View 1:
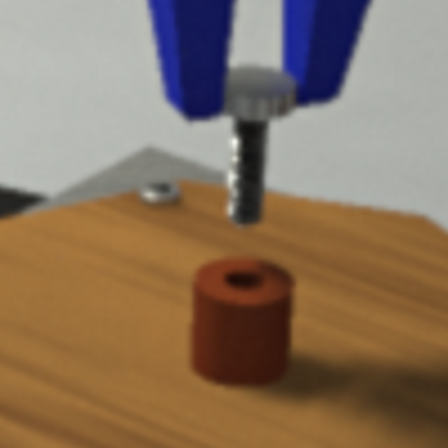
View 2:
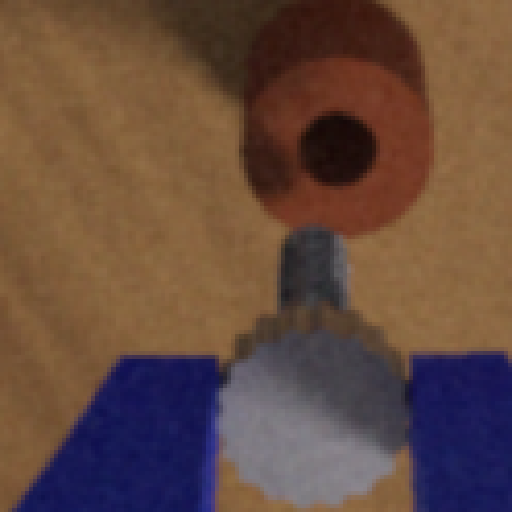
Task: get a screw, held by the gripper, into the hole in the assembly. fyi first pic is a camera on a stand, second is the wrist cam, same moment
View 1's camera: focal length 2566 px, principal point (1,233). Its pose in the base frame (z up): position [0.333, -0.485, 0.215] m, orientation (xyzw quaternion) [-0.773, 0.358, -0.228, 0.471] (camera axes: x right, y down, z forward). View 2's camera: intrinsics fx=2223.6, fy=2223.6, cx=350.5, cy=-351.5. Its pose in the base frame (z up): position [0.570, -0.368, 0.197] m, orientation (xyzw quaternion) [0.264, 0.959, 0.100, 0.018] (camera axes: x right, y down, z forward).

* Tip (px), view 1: (245,219)
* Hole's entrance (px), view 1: (244,280)
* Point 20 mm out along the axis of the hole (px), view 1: (252,152)
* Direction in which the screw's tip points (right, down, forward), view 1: [-0.02, 0.89, 0.45]
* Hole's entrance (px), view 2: (337,149)
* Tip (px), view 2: (312,255)
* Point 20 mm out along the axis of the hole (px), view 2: (341,280)
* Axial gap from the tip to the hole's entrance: 7.1 mm
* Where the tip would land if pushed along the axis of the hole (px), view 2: (312,210)
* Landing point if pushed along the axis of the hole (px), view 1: (242,263)
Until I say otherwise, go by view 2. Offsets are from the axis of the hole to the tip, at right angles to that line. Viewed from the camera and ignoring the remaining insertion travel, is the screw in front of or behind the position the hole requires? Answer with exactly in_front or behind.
behind
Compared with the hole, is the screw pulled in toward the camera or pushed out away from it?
Pushed out
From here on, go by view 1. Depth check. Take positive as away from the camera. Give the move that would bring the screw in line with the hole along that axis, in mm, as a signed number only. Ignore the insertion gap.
-5.1
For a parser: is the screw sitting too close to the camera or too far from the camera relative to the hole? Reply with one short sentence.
It is too far from the camera.
